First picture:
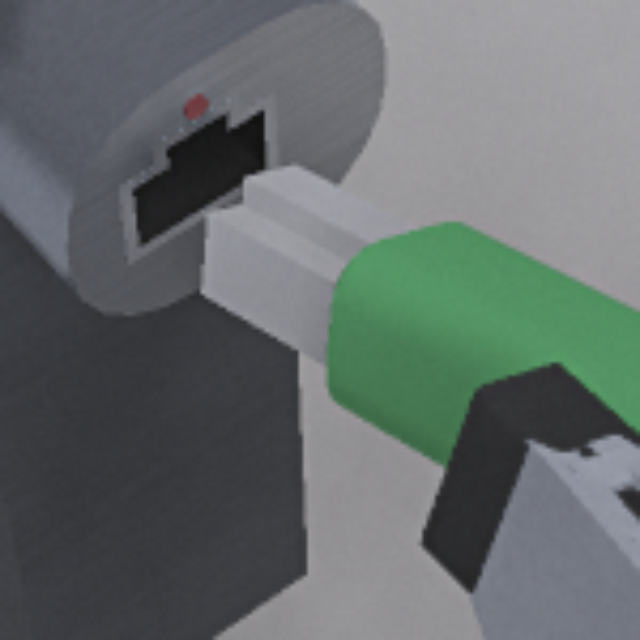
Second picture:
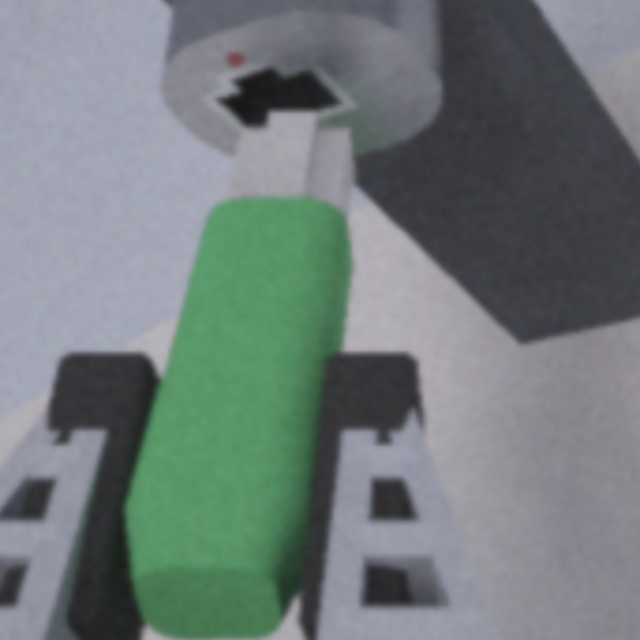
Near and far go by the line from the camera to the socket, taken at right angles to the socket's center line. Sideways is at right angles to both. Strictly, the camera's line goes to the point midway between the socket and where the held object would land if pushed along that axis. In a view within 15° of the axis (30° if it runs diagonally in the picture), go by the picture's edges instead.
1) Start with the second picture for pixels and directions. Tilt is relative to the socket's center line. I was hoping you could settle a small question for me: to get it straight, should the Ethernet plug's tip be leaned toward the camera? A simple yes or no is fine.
Yes
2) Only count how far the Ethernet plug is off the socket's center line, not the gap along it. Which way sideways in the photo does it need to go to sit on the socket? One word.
left
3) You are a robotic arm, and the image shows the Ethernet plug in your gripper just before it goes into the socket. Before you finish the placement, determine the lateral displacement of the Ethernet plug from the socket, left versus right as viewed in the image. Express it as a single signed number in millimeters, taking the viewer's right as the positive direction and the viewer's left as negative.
+3 mm
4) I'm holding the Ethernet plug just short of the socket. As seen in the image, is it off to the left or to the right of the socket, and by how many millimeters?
To the right, 3 mm
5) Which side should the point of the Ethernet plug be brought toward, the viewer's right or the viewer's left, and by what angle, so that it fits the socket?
The viewer's left, 5°
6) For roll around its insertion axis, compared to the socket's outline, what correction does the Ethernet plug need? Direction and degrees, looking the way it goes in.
Counterclockwise 24°
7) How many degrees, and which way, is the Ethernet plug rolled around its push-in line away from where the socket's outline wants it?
24° clockwise.
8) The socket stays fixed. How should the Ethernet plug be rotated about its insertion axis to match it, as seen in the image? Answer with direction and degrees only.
counterclockwise 24 degrees
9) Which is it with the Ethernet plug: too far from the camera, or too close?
Too far from the camera, 1 mm.
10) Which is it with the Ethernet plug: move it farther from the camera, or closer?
Move it closer to the camera, 1 mm.
